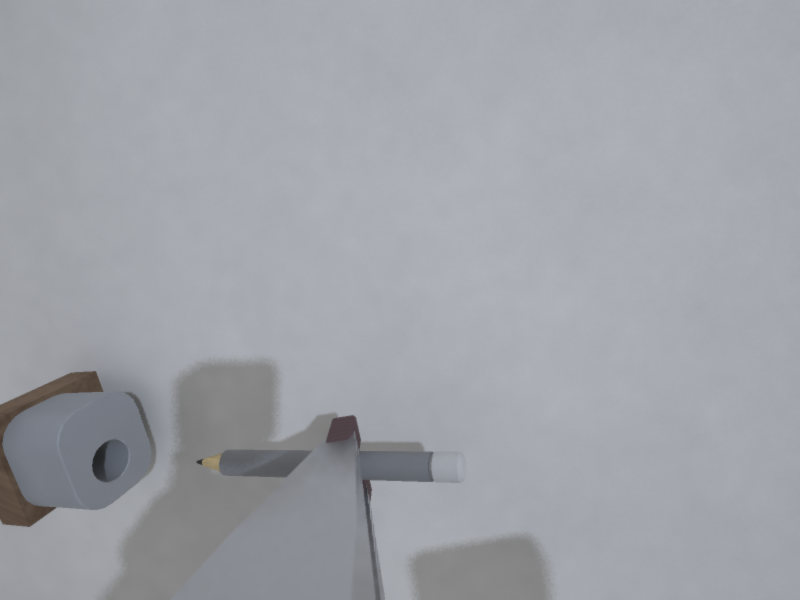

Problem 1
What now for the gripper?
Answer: Move the gripped pen 3 mm away from the camera. Then push it straight in.
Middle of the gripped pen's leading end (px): [197, 461]
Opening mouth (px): [111, 460]
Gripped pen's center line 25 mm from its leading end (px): [260, 463]
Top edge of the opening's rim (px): [116, 439]
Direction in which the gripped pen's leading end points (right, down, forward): [-0.94, 0.09, 0.32]
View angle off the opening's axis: 40 degrees
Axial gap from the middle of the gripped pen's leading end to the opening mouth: 42 mm
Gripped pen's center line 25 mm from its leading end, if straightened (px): [260, 463]
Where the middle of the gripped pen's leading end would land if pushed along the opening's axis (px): [105, 459]
